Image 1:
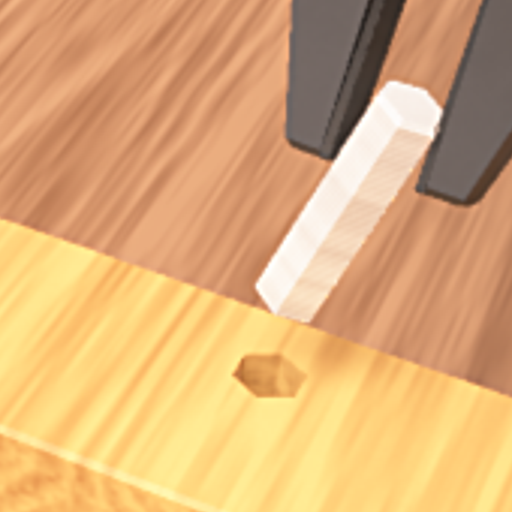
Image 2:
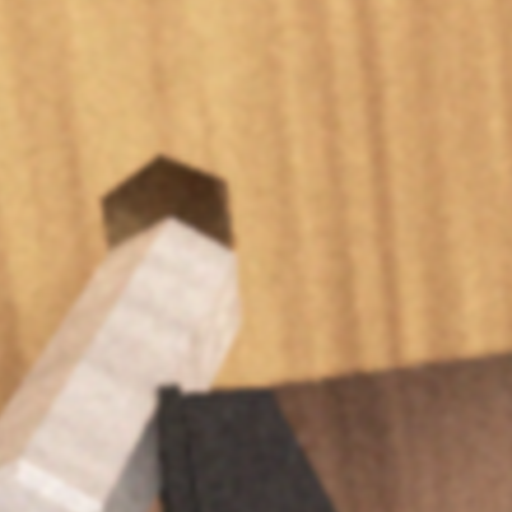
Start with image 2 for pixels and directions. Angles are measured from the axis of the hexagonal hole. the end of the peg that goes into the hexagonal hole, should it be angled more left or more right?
left
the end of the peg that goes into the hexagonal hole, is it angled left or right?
right
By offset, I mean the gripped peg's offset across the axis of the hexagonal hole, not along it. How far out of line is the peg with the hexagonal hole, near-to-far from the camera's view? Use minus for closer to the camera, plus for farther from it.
-1 mm
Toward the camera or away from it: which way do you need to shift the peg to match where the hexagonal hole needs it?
Away
